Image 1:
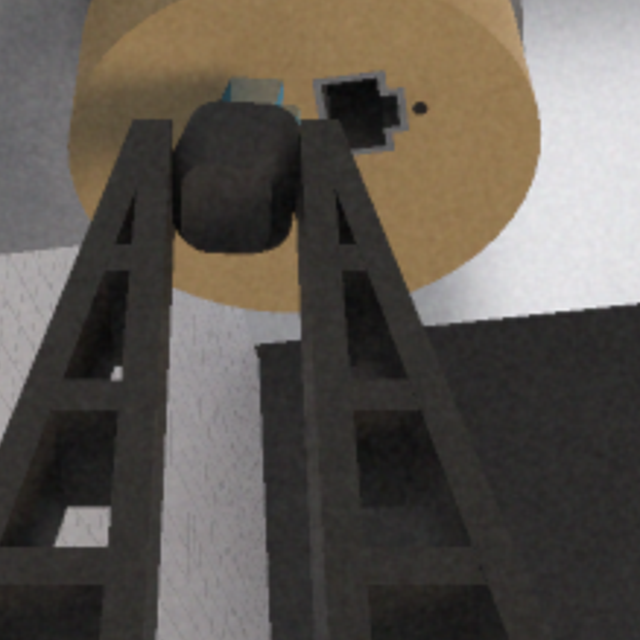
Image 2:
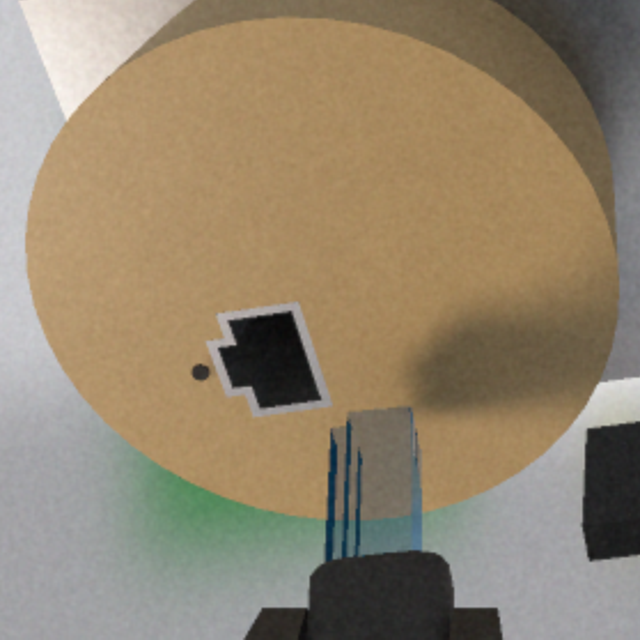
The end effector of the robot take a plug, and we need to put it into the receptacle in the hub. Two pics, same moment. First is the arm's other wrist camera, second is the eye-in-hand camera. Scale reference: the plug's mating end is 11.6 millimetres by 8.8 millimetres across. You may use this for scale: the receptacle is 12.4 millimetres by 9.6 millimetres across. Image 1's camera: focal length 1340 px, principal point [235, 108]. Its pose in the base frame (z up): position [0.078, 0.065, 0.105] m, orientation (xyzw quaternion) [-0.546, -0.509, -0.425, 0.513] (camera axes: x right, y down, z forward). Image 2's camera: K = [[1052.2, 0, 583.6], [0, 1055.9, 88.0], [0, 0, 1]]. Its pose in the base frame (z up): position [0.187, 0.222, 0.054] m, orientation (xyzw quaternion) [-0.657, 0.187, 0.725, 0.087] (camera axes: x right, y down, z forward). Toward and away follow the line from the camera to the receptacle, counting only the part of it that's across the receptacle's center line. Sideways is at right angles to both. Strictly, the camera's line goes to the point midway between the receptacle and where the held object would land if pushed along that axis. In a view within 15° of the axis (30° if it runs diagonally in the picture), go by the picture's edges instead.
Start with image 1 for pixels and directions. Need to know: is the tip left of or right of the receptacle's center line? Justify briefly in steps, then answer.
Tip at [256, 121], receptacle at [354, 115]
Gap along the axis ≈ 6.2 mm
Pushed straight in, it lands at [255, 89]
Its miss has a component of 97.1 px left
Scale that way ≈ 7.62 px/mm
Offset = 97.1 / 7.62 = 12.7 mm
Answer: Left
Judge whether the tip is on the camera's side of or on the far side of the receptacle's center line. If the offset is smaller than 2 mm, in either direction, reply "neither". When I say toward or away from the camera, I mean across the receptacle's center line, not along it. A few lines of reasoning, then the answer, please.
Image 1: tip at [256, 121], receptacle at [354, 115]
Image 2: tip at [385, 431], receptacle at [275, 360]
Let g be the gap along the axis, d the offset away from image 1's camera, and s the offset to the right in image 1
s ≈ -12.7 mm
In image 1 it looks -0.5 mm out along the axis: 0.67 g + 0.74 d + 0.04 s = -0.5
In image 2 it looks 2.9 mm out along the axis: 0.65 g - 0.66 d + 0.38 s = 2.9
Solving: g = 6.2 mm, d = -5.6 mm
Answer: Camera's side
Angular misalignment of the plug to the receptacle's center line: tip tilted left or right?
Right
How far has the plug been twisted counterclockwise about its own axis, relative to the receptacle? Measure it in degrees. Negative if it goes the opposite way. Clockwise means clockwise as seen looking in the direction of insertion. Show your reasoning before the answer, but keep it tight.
Across its tip, its midline runs from [221, 119] to [290, 123]
Matched to the receptacle, that would run from [222, 125] to [290, 118]
So it's rolled about 10° clockwise
Answer: -10
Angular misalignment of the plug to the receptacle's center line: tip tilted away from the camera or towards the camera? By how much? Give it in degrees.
26° away
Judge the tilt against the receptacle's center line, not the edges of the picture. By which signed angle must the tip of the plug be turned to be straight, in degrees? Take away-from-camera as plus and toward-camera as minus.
-26°
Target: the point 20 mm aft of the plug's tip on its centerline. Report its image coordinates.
[238, 172]
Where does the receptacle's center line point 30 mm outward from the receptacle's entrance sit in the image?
[371, 287]
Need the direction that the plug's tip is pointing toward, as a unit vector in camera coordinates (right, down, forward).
[0.11, -0.28, 0.95]
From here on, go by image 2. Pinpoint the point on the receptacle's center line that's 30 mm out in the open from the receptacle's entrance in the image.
[181, 580]
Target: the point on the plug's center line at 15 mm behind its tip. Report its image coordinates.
[383, 576]
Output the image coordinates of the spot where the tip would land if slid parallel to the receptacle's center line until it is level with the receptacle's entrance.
[395, 393]
